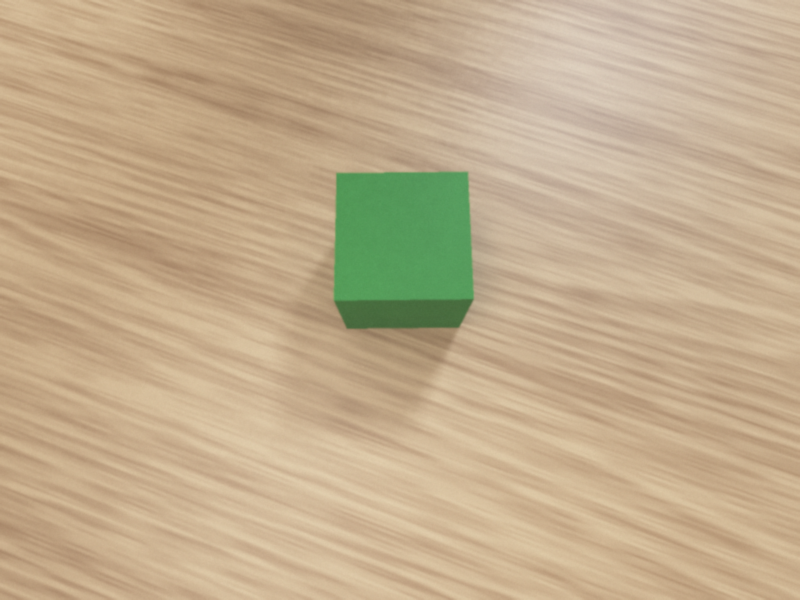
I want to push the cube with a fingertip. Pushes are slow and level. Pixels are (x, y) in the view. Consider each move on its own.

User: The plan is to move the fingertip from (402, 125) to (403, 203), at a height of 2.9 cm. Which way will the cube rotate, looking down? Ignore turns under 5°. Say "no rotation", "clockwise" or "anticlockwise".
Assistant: no rotation

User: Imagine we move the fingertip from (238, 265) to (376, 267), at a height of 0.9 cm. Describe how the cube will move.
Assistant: It slides along with almost no turn.

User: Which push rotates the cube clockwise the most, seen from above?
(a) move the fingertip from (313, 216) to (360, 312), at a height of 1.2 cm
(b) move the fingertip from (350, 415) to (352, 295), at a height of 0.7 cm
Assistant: (b)
